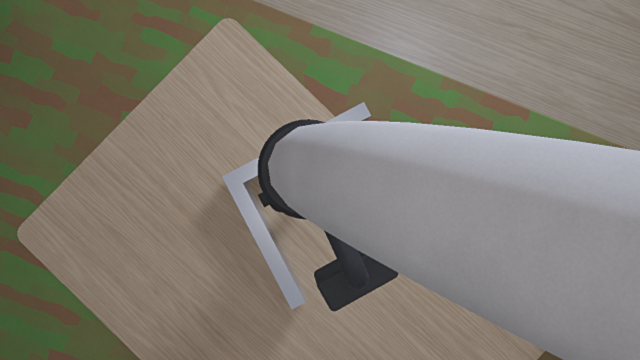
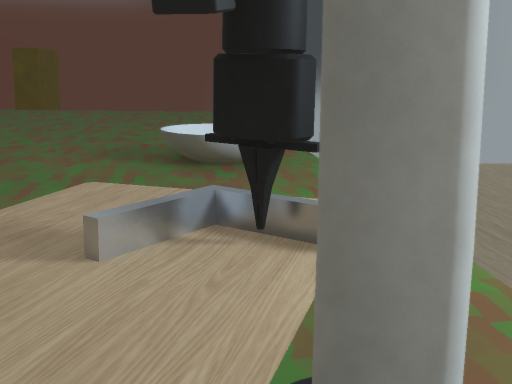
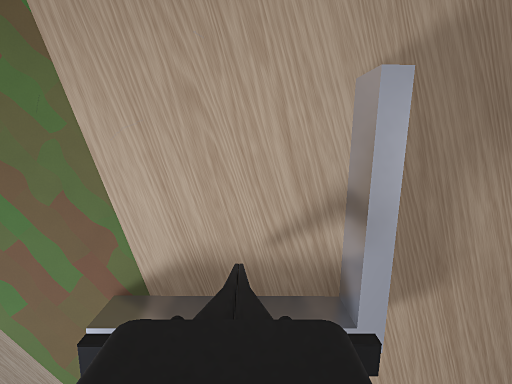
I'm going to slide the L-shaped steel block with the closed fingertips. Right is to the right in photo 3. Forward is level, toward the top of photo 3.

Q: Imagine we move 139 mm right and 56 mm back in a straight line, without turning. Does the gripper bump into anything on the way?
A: Yes
